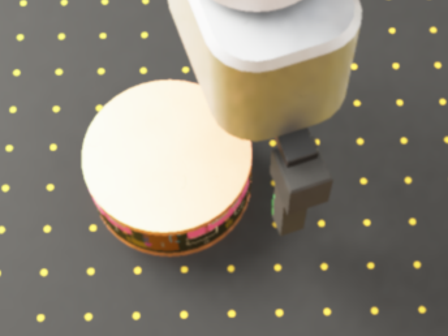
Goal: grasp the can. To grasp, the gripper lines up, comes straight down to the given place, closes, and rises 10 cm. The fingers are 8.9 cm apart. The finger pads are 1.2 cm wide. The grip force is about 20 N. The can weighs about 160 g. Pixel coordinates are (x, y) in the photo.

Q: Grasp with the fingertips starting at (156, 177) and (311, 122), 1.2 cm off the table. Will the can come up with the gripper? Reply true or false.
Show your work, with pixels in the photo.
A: Way in: a finger hits the can at (155, 167).
Answer: false
